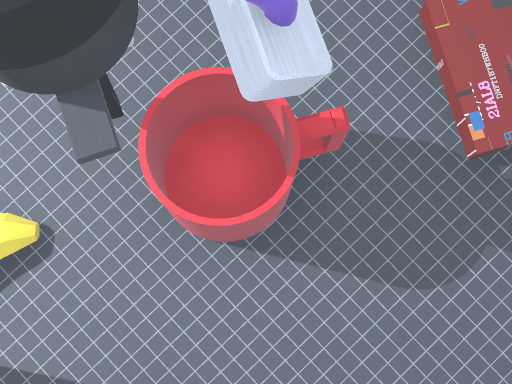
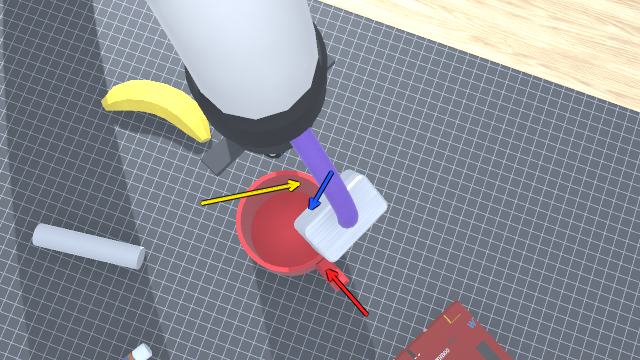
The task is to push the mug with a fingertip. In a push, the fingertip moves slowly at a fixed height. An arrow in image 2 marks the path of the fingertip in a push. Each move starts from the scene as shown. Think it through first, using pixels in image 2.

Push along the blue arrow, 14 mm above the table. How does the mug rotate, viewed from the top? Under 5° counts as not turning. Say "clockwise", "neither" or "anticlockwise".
Center of mass: (294, 232)
Path: (331, 172) to (311, 207)
The line of the push goes through the center of mass.
That leaves almost no lever to turn it.
Answer: neither

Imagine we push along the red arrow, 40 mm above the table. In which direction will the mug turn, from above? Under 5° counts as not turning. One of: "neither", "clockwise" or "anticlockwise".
Center of mass: (294, 232)
Path: (366, 314) to (328, 271)
The line of the push goes through the center of mass.
That leaves almost no lever to turn it.
Answer: neither
